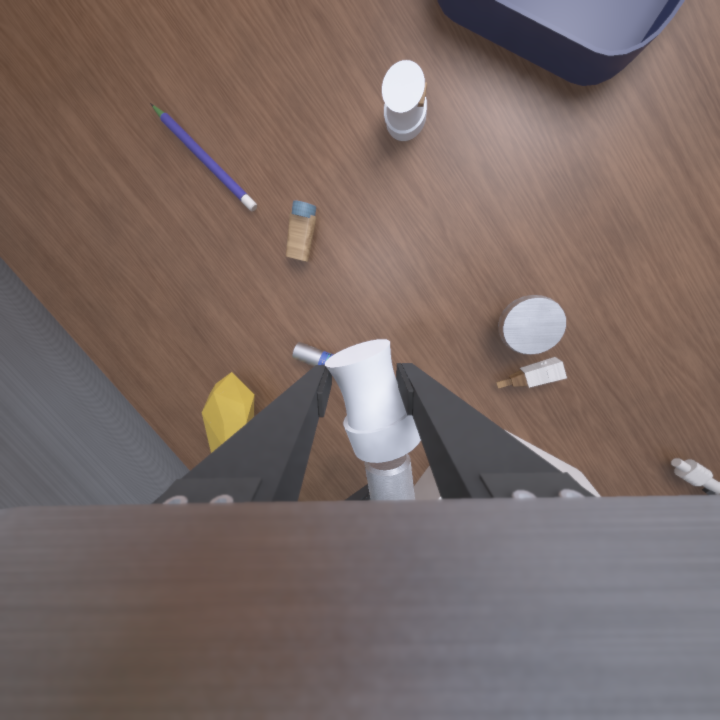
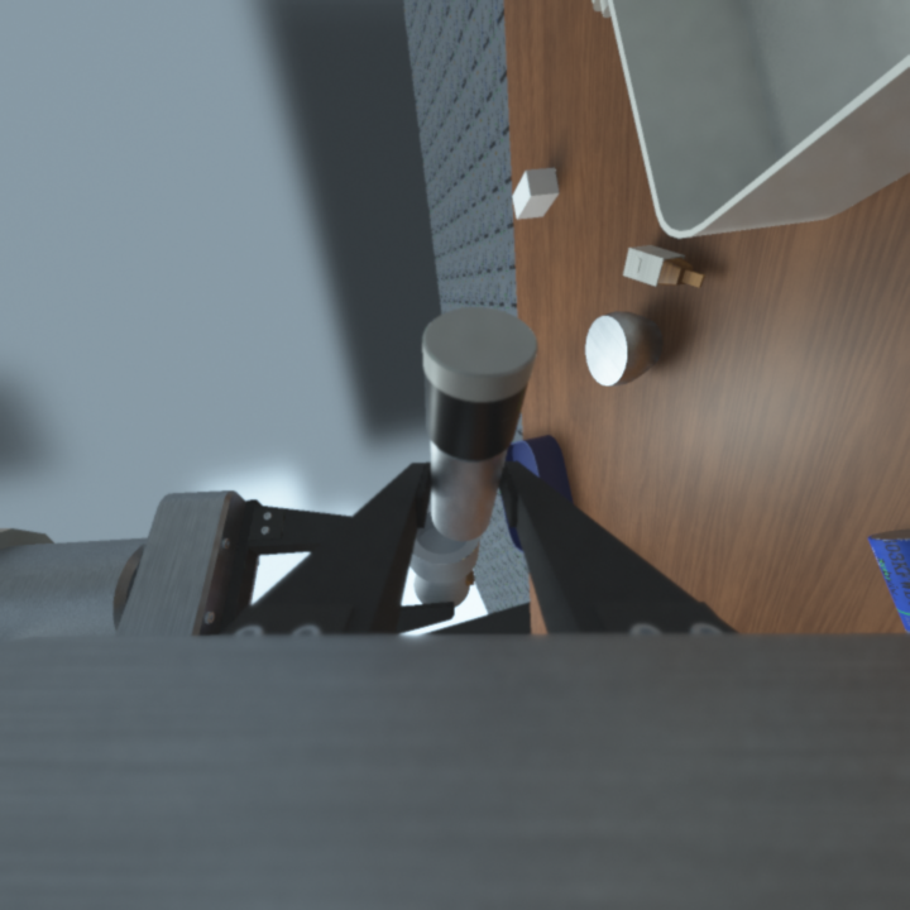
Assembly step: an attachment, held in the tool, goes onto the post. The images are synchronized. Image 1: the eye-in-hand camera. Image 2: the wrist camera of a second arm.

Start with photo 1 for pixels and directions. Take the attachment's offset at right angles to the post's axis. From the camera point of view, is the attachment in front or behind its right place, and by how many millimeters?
In front, 8 mm
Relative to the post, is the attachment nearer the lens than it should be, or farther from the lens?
Nearer
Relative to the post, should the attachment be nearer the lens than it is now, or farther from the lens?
Farther
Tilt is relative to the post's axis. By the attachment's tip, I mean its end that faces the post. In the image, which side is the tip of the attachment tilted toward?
Right
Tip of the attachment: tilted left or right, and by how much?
Right by 10°
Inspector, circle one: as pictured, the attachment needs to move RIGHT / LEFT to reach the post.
Left
